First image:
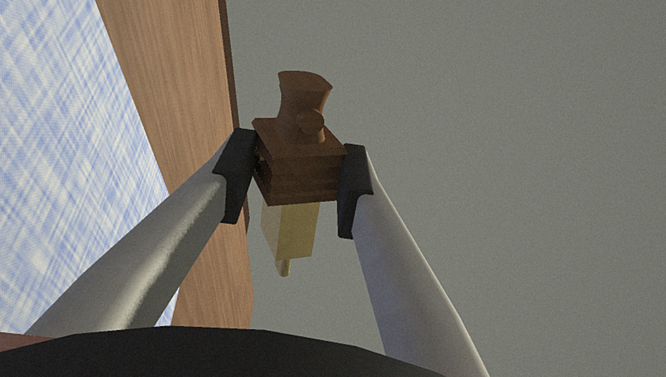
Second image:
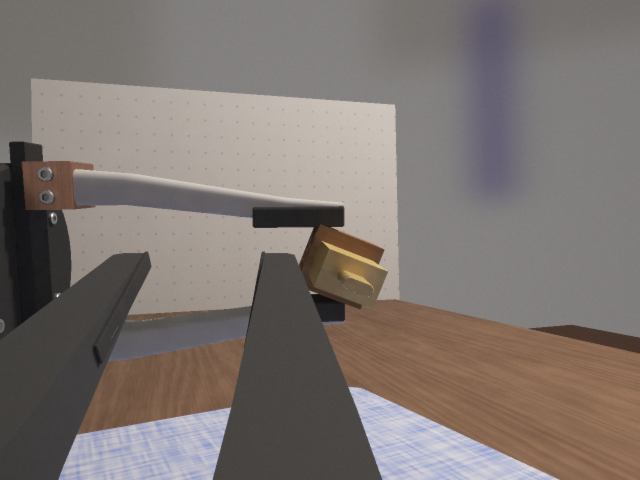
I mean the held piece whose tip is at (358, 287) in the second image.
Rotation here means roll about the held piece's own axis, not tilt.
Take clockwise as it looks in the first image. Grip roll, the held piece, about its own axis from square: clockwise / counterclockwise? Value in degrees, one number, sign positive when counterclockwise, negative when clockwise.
22
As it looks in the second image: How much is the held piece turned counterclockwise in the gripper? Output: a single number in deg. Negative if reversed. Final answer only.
-22
